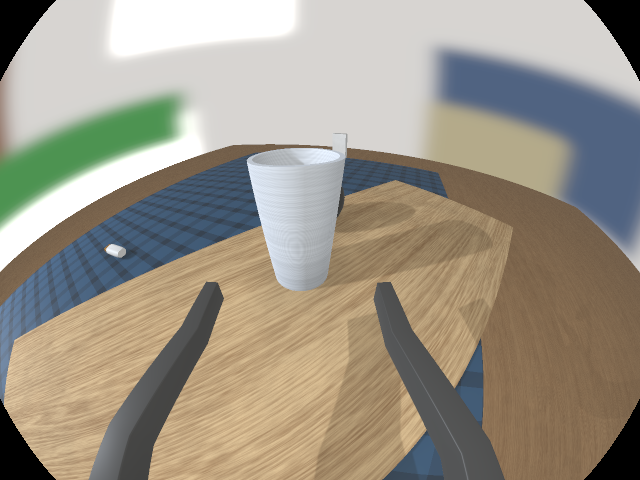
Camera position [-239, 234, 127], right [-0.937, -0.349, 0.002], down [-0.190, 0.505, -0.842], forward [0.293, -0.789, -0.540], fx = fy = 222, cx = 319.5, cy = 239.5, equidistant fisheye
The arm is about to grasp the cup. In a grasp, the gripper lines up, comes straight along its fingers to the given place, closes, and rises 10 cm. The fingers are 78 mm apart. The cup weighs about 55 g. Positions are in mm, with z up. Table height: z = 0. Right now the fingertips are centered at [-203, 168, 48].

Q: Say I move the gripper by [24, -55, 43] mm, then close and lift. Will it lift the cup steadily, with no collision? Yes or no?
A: Yes

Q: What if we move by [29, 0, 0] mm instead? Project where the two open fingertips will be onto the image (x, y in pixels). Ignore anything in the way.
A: [186, 275] and [320, 278]

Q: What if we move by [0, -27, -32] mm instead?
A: [258, 297] and [374, 296]

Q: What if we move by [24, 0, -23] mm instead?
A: [204, 304] and [328, 308]

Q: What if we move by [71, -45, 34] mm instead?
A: [184, 187] and [284, 180]
